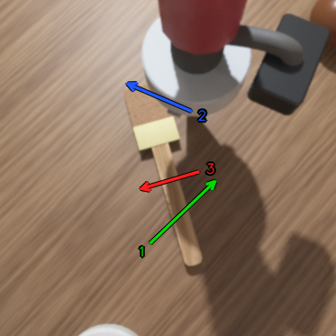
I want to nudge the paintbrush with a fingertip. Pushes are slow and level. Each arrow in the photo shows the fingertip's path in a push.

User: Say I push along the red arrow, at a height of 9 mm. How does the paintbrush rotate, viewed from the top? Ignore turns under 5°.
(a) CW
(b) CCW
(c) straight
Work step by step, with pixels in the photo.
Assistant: The push goes from [198, 172] to [141, 188].
In the photo, it goes mostly left.
The center of mass is at [161, 152].
The push's line passes below the center of mass.
Pushing left, below the center of mass, turns it clockwise.
Answer: a
